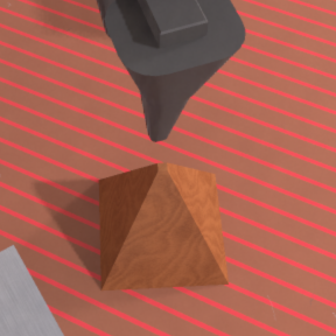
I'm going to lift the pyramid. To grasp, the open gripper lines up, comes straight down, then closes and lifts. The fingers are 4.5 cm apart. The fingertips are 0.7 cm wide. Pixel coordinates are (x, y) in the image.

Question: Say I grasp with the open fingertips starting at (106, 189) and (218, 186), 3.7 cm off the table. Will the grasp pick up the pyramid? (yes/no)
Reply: yes
